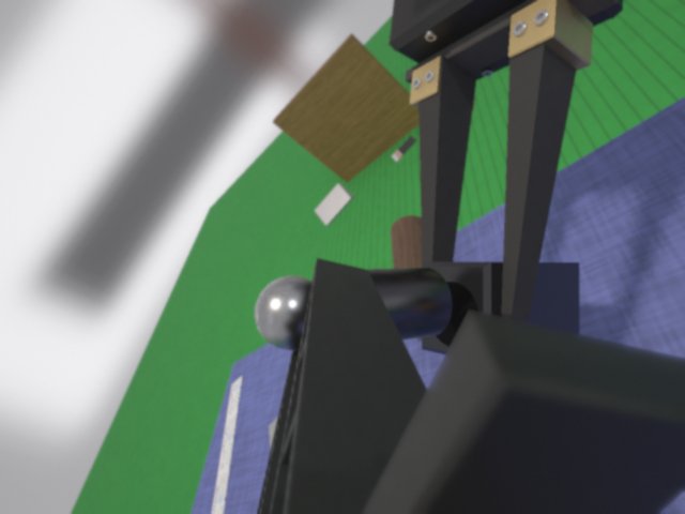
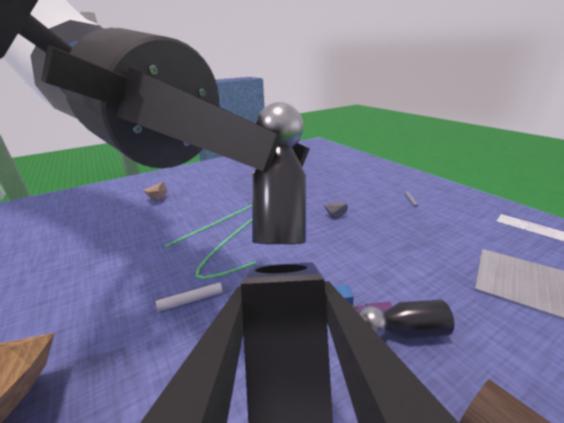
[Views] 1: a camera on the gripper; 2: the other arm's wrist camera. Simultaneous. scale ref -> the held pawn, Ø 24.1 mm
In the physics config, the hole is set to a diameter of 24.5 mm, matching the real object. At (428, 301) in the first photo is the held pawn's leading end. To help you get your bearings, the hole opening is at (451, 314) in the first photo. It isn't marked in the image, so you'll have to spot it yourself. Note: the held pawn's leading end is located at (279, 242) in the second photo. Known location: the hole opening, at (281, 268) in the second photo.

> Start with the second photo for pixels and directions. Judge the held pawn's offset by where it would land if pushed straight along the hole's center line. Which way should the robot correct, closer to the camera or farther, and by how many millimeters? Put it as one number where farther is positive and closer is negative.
+5 mm

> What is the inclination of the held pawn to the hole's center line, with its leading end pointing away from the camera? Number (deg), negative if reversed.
-1

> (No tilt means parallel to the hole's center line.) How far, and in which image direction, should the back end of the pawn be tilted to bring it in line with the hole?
4° to the left

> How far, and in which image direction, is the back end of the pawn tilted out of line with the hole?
4° to the right
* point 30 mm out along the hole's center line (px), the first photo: (389, 320)
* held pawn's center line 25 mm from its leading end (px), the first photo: (369, 306)
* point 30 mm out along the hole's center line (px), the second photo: (277, 203)
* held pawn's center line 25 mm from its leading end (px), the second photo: (279, 186)
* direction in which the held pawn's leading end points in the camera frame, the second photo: [-0.01, 1.00, -0.04]
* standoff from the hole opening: 12 mm
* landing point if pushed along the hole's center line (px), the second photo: (280, 270)
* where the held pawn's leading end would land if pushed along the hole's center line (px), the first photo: (452, 299)

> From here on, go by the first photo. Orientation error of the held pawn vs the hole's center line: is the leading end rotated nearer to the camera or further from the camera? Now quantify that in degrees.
4° nearer

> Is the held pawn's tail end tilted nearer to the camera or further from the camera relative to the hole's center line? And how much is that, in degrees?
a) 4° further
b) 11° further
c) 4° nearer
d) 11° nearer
a
